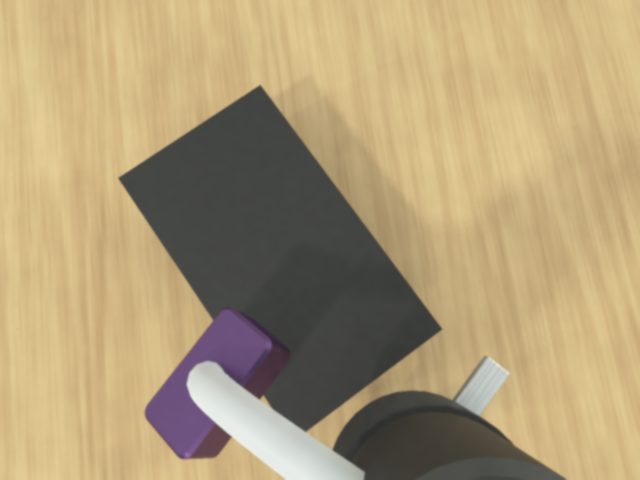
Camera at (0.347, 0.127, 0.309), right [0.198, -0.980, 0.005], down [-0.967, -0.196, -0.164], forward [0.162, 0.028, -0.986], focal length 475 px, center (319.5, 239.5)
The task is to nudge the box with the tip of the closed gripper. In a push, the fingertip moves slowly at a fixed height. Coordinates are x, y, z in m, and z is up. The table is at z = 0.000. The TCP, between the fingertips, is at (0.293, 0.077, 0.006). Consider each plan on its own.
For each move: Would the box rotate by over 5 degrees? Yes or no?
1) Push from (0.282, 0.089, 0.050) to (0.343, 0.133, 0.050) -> No
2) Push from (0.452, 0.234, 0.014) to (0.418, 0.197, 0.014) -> No
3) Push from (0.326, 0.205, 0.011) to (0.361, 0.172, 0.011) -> No
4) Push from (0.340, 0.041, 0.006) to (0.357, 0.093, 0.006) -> No
